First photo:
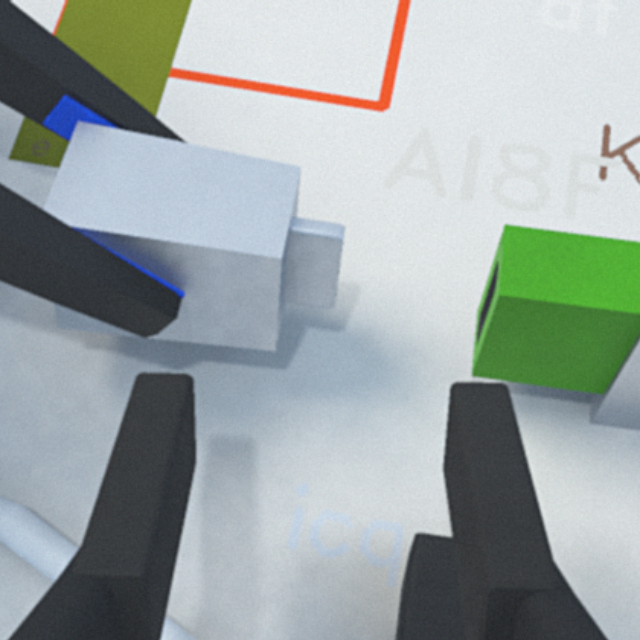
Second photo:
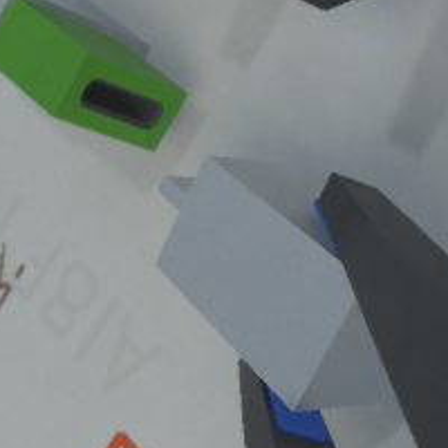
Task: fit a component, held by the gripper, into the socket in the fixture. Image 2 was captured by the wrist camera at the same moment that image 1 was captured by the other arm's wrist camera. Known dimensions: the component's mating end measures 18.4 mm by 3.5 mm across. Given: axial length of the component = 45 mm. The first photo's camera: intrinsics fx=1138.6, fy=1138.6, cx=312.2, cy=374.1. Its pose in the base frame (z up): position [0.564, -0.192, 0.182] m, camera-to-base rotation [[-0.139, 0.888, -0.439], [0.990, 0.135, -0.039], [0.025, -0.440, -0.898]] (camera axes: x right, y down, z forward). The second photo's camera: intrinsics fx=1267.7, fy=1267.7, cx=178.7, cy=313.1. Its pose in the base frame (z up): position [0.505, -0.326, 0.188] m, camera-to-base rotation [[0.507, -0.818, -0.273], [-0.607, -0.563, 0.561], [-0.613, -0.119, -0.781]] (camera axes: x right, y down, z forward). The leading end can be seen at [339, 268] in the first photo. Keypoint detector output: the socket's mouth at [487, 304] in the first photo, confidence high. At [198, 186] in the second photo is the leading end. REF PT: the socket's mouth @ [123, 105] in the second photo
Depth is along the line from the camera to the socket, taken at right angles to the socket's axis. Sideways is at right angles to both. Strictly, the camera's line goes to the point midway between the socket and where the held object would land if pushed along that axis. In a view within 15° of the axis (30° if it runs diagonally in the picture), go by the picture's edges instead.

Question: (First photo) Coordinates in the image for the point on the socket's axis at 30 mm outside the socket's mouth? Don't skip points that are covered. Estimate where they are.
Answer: [303, 279]
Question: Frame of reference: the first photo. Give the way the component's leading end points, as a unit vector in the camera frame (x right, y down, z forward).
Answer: [0.99, 0.15, -0.03]
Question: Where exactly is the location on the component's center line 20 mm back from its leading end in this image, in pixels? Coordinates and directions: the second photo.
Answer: [274, 252]
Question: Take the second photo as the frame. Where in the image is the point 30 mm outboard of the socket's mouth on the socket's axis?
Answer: [230, 191]
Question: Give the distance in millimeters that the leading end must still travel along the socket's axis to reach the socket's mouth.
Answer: 24.3 mm
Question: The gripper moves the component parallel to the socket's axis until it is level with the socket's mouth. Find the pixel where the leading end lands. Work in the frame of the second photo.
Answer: [113, 117]
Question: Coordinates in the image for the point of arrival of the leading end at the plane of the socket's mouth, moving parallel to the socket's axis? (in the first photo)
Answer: [488, 288]
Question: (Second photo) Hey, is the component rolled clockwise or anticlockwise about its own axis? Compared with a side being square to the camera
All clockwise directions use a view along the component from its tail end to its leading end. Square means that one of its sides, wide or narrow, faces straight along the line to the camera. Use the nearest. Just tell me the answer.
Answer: Anticlockwise
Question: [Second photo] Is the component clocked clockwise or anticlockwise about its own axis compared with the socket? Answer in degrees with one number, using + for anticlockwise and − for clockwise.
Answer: +10
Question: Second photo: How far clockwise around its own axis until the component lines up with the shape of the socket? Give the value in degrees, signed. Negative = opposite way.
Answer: +10
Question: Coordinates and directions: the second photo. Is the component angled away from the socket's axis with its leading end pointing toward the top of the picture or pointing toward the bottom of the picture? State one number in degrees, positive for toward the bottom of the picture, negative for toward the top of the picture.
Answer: -1
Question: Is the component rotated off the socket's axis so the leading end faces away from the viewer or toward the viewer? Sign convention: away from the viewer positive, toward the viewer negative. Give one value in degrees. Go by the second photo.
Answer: +1
